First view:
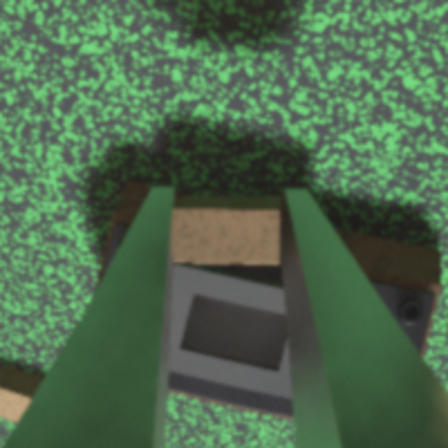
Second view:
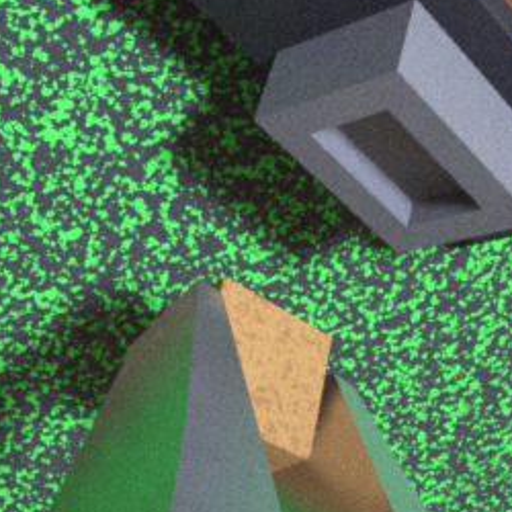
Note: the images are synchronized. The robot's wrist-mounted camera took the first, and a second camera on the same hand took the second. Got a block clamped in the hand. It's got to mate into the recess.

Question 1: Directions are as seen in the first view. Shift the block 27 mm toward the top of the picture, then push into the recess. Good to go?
No. That move goes the wrong way. Swing the block's tail end 7 degrees toward the top of the picture, pivoting on its leading end. Twist it 12 degrees clockwise, as seen from its tail end. Move the block 27 mm toward the bottom of the picture. Then push it straight in.
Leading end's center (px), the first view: (233, 220)
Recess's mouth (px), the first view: (235, 333)
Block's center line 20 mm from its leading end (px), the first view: (225, 235)
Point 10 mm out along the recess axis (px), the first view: (234, 340)
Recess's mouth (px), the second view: (398, 172)
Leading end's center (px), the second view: (259, 318)
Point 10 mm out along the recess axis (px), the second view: (382, 231)
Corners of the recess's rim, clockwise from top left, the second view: (309, 134), (387, 109), (483, 208), (406, 227)
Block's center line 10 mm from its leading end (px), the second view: (245, 375)
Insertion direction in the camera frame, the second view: [0.30, -0.75, 0.58]
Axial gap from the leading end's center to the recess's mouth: 16 mm
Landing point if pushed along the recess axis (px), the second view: (287, 229)
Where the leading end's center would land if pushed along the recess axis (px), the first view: (236, 218)
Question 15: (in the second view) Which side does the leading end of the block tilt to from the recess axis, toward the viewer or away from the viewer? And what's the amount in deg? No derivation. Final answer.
Away, 5 degrees
